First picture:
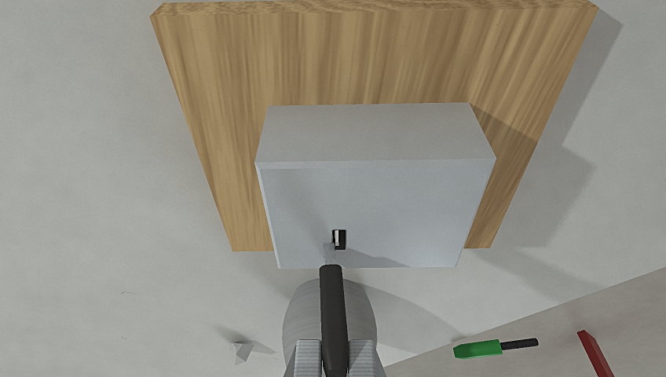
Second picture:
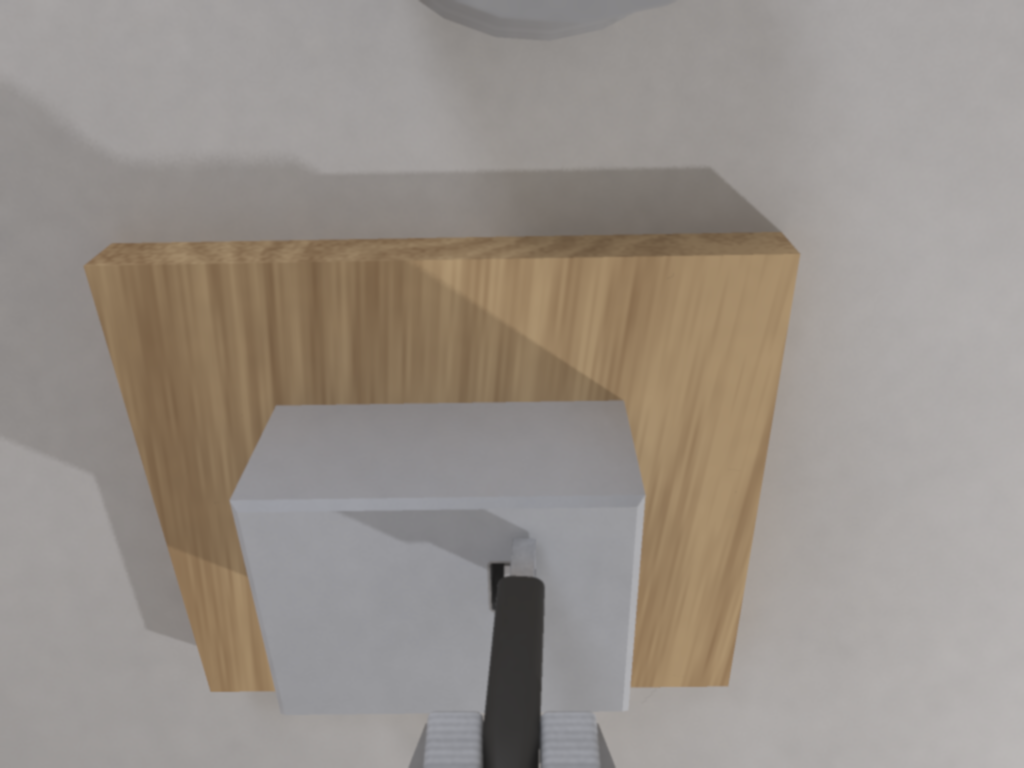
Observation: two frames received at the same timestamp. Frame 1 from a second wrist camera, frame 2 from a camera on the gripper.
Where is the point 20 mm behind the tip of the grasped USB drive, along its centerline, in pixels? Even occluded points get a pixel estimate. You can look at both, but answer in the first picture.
[331, 295]
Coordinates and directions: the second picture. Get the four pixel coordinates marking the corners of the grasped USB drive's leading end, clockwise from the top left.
[512, 536], [536, 537], [535, 583], [512, 582]
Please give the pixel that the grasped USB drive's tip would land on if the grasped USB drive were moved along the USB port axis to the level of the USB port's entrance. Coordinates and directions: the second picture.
[524, 559]
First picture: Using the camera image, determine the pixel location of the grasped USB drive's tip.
[329, 252]
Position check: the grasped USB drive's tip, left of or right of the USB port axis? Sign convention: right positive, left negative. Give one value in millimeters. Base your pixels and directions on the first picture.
-4
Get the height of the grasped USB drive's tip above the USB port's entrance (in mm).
0
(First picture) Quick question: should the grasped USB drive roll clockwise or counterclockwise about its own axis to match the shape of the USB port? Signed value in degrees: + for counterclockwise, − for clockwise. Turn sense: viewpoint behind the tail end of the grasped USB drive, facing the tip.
1
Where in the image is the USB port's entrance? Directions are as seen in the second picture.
[503, 587]
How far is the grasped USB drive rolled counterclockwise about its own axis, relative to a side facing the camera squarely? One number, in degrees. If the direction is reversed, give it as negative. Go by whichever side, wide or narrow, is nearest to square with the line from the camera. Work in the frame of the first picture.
-2
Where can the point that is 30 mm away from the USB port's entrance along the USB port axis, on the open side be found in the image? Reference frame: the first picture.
[340, 311]
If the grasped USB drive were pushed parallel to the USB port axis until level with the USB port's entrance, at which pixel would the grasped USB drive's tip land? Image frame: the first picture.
[329, 251]
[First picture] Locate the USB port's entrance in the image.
[339, 240]
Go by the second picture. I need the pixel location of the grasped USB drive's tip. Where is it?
[524, 560]
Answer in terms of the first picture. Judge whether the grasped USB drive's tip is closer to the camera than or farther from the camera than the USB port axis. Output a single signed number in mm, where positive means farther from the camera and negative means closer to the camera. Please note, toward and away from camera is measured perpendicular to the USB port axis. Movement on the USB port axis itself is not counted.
7
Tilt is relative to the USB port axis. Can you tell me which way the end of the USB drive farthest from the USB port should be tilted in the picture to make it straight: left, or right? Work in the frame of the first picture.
Left
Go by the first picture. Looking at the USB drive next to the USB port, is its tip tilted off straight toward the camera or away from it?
Its tip is tilted off away from the camera.
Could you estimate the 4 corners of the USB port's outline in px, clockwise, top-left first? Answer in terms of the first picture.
[332, 229], [345, 229], [345, 249], [332, 249]
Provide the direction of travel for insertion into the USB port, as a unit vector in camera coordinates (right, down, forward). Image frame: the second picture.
[0.00, -0.50, 0.87]
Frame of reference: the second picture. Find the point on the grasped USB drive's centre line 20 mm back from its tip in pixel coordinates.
[518, 643]
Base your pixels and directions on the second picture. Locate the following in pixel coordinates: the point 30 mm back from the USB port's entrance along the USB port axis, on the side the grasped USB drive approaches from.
[501, 716]
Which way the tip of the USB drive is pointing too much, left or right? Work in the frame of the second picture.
It points too much to the right.
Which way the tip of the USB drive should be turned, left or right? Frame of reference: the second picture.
It should be turned to the left.
